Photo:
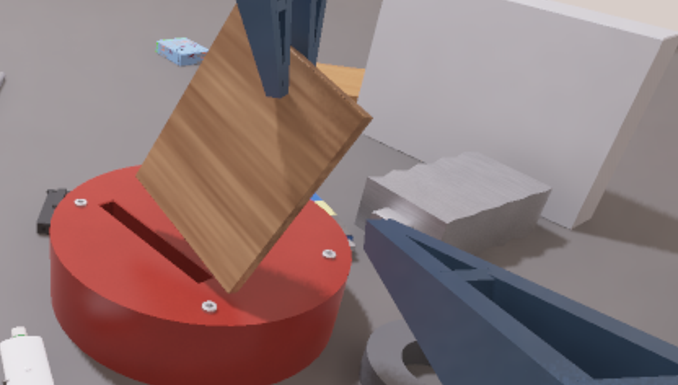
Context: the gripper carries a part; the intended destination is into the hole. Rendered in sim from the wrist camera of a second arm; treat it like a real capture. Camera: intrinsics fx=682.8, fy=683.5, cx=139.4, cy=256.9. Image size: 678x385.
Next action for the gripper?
Tilt the part's rear end 24° left, pivoting on its leading end. Move the part 10.0 mm left and 10.6 mm farther from the camera. Then push it straight in.

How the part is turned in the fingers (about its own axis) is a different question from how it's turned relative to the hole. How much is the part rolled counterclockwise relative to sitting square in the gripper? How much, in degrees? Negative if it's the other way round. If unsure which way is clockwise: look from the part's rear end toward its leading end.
-16
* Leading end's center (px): [183, 231]
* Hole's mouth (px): [152, 237]
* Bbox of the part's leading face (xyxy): [135, 176, 237, 294]
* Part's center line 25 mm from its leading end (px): [223, 171]
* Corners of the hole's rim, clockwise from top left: [99, 204], [113, 200], [213, 276], [198, 282]
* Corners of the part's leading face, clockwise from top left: [135, 176], [144, 176], [237, 292], [227, 294]
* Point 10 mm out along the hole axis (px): [154, 212]
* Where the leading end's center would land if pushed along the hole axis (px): [180, 257]
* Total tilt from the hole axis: 24°
